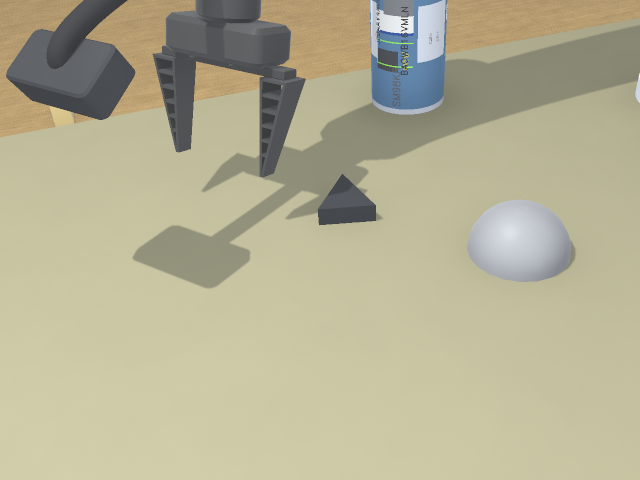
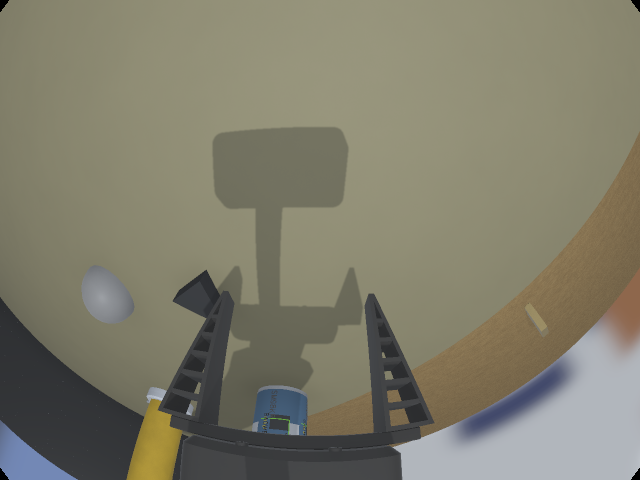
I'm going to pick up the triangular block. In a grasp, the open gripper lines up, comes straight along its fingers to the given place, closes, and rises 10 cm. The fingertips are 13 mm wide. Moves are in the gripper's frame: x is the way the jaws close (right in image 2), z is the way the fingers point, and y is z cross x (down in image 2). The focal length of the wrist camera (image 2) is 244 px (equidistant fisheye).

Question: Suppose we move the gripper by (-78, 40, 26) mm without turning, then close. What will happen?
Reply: It's held firmly, and lifts cleanly.

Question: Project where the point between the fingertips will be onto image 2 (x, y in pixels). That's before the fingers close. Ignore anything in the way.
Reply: (204, 292)
